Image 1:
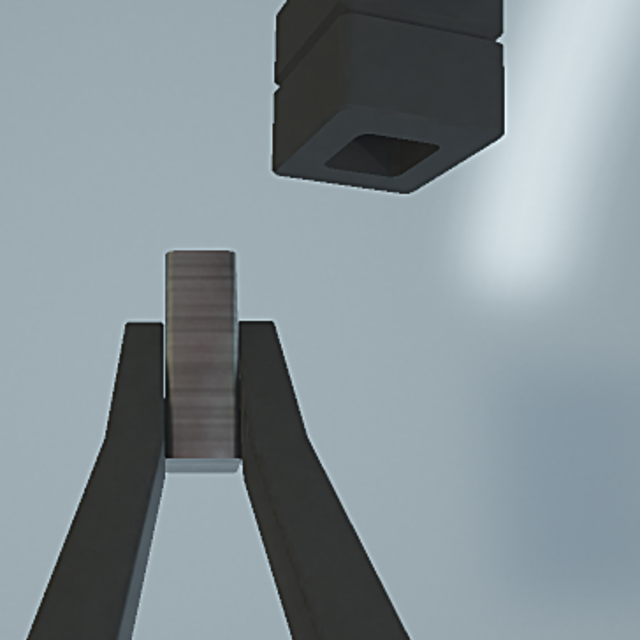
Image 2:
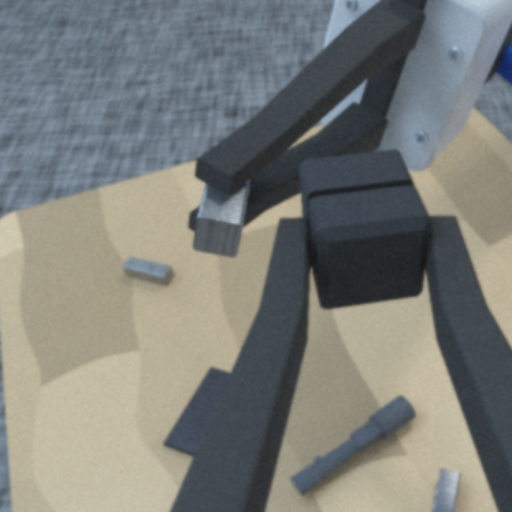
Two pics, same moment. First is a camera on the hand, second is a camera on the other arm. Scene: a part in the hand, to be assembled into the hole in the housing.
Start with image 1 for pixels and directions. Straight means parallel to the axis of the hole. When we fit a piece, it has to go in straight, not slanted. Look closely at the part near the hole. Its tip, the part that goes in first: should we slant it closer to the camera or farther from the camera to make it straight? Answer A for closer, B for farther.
A

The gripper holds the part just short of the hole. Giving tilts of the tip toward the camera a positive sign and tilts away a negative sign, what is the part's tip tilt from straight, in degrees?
-10°

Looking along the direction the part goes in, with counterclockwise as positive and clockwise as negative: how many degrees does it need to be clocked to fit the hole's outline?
-15°

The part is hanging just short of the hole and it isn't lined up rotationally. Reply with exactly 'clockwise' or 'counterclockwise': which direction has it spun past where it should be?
counterclockwise

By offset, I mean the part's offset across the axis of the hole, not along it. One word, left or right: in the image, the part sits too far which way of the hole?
left

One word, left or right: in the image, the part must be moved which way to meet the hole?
right

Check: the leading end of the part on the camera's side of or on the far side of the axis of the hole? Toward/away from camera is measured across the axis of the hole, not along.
far side

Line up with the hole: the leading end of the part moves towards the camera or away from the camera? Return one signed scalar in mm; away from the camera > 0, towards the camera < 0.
-22.3

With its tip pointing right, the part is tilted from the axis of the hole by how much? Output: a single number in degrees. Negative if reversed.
-4

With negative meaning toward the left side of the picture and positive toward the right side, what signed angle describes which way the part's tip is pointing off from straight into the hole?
-4°
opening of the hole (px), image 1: (380, 156)
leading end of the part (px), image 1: (199, 266)
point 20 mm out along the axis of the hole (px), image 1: (378, 315)
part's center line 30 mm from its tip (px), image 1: (201, 458)
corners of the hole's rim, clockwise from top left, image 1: (320, 166), (361, 132), (444, 145), (396, 178)
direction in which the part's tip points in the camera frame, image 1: [0.01, -0.95, 0.30]
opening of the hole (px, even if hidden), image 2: (349, 195)
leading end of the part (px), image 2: (217, 237)
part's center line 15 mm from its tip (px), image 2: (225, 198)
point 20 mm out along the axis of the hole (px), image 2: (333, 144)
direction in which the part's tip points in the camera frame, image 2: [0.01, 0.68, -0.73]
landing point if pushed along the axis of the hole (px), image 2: (219, 260)
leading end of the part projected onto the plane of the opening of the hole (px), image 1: (201, 217)

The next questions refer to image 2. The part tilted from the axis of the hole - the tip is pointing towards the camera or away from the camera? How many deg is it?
towards, 1 degree

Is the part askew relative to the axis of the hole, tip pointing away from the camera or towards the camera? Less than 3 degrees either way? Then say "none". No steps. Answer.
none
